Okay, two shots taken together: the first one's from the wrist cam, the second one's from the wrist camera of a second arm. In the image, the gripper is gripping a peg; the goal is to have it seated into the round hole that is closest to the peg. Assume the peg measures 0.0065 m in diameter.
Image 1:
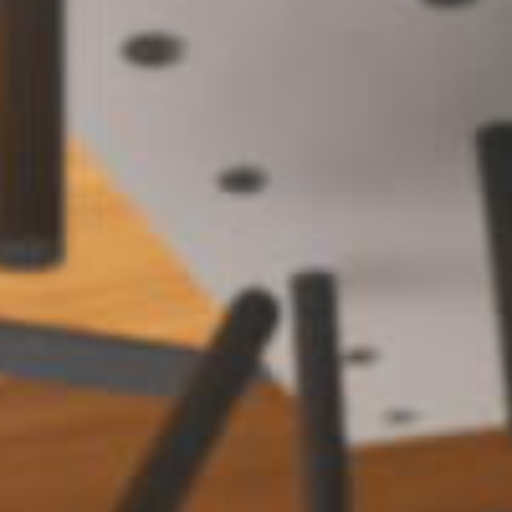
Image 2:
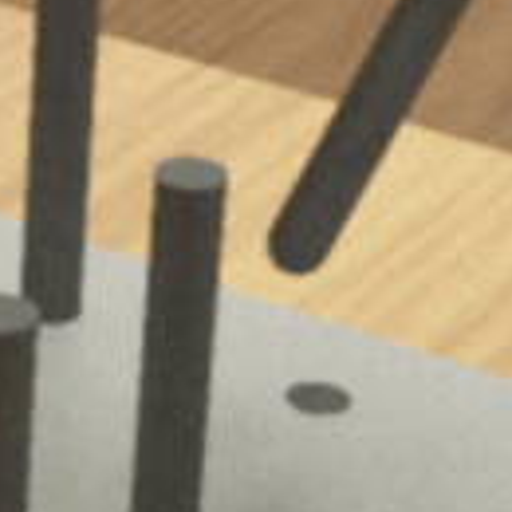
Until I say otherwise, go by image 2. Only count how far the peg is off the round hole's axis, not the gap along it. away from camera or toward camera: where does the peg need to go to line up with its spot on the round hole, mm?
toward camera, 1.7 mm

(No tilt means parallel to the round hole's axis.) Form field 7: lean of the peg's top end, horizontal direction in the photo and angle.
Right, 23°

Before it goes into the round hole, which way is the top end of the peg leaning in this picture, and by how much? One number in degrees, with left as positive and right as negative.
-23°

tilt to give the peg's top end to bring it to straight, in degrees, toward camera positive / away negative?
+17°

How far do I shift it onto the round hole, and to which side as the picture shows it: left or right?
4.7 mm to the right
